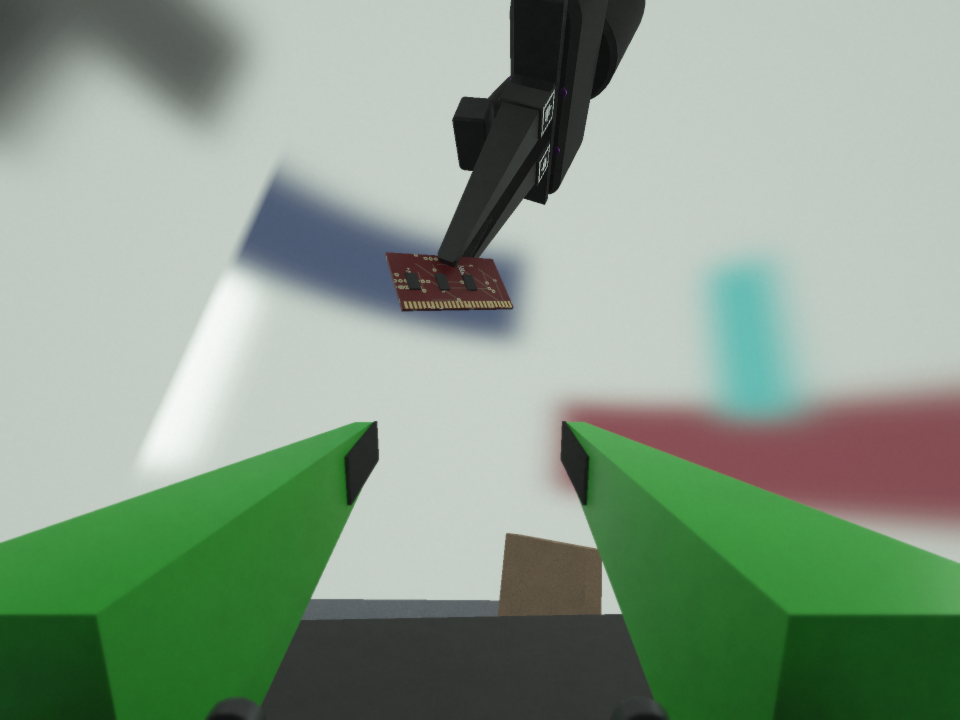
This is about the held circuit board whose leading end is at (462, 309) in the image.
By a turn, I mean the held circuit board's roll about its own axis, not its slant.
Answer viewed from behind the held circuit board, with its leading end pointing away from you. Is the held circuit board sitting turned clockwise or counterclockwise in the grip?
counterclockwise

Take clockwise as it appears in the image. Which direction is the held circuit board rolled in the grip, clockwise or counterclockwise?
clockwise

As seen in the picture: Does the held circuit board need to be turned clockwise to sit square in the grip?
no
